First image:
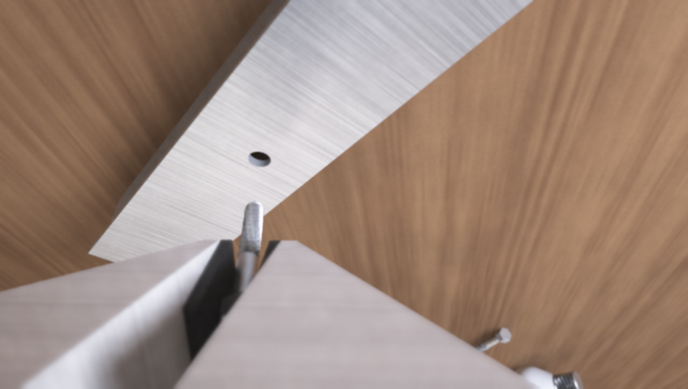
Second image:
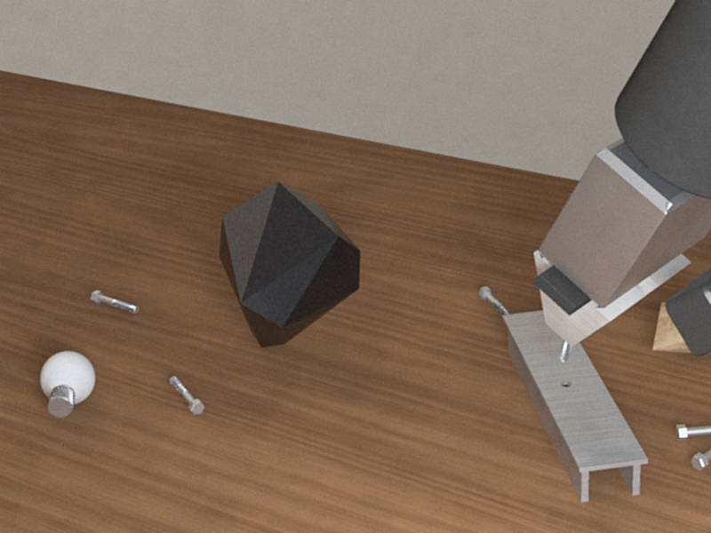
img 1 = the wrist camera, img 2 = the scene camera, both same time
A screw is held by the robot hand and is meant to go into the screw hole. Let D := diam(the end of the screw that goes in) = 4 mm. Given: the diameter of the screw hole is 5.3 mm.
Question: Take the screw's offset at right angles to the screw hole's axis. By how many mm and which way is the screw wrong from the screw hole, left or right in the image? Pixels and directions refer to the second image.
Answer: 1 mm left
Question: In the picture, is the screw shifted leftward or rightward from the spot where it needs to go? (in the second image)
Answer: It's shifted leftward.
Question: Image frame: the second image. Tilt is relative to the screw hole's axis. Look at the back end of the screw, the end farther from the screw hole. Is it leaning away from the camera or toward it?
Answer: Toward it
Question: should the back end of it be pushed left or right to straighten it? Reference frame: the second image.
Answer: left
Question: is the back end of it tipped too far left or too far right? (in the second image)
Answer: right
